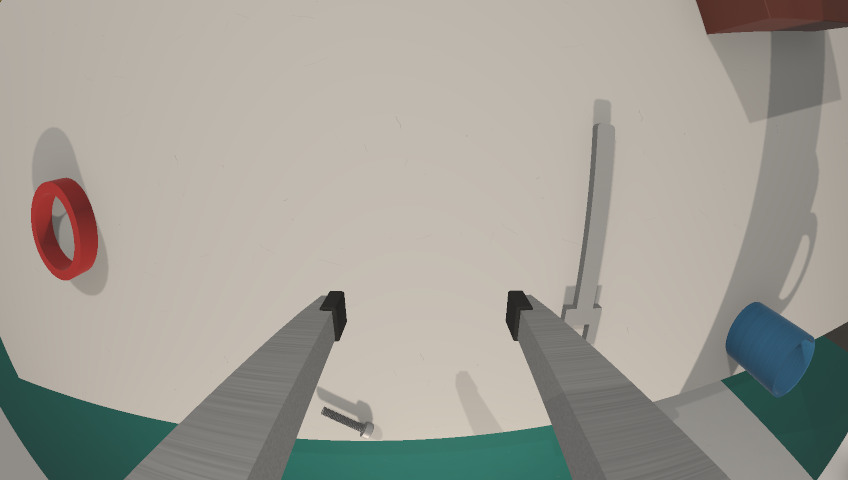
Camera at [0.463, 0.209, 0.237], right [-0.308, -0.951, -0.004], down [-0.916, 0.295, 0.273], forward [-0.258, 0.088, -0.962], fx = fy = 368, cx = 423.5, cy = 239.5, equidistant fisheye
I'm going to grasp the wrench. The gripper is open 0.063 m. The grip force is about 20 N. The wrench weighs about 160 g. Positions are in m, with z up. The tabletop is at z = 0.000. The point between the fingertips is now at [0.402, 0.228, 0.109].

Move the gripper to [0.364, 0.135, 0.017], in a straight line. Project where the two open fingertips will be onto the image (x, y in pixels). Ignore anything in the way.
[532, 253] and [616, 252]

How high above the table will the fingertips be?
0.017 m

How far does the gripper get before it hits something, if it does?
All the way

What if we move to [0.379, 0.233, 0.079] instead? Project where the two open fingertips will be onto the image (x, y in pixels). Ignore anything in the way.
[366, 322] and [494, 321]

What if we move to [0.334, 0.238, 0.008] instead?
[398, 329] and [486, 328]

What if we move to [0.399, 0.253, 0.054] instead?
[326, 279] and [442, 279]

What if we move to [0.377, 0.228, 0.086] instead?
[375, 330] and [507, 328]

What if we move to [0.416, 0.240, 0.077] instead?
[326, 256] and [461, 256]

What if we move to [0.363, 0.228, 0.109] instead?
[381, 384] and [524, 380]

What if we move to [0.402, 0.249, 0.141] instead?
[272, 362] and [462, 369]

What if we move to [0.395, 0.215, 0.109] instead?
[382, 313] and [540, 310]
